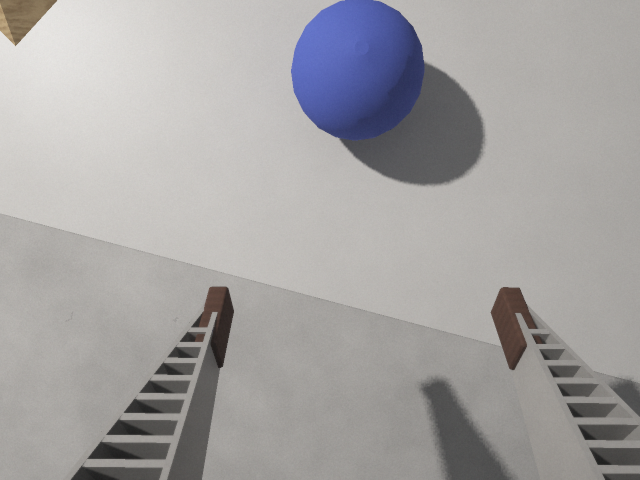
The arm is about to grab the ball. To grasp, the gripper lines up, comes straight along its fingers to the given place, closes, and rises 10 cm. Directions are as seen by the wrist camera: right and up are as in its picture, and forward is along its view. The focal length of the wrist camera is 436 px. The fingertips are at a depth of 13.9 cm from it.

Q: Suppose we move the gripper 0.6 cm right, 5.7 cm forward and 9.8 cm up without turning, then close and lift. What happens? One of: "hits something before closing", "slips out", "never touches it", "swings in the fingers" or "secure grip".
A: secure grip
